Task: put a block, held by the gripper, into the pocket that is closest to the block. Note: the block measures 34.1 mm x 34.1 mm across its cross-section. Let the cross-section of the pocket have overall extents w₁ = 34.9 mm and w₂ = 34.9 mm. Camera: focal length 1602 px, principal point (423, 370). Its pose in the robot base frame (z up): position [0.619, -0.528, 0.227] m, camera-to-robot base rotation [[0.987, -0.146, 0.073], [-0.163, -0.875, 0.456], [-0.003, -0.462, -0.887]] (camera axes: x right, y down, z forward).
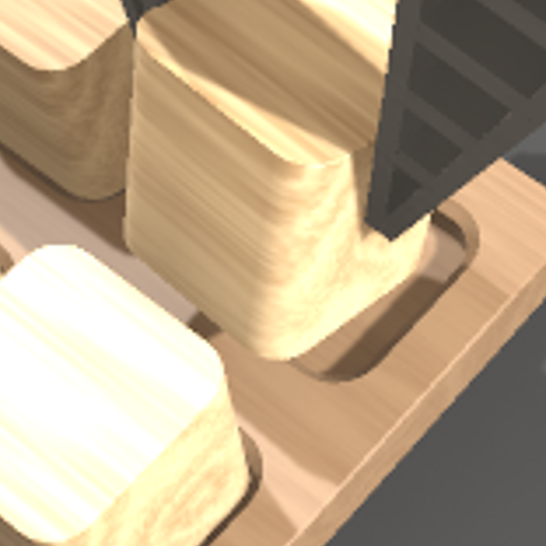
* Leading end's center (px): (273, 244)
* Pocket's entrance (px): (328, 247)
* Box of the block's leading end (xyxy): [106, 130, 435, 374]
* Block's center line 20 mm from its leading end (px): (290, 145)
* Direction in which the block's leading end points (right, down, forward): [-0.18, 0.62, 0.77]
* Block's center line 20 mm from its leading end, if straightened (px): (261, 165)
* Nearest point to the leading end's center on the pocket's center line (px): (322, 193)

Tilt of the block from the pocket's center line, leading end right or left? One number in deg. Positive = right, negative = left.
-12

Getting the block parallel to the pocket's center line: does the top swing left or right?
Left

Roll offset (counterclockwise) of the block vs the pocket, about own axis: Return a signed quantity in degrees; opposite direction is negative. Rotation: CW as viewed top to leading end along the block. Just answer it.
-3

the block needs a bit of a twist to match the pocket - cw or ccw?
ccw

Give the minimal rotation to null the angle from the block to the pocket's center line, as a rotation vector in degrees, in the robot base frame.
[9, -12, 0]

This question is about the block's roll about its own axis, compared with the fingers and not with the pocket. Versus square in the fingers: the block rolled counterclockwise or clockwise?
Clockwise

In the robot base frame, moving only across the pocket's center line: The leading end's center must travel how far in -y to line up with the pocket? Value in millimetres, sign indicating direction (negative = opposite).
-8

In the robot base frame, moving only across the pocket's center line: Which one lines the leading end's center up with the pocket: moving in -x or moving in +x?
+x

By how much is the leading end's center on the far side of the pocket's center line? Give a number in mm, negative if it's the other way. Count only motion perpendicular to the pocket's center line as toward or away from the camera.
-8

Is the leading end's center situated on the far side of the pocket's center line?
No

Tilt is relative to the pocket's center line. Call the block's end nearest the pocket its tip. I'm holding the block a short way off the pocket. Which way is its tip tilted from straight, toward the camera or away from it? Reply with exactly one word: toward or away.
toward

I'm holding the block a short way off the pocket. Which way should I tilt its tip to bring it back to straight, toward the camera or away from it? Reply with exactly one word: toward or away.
away
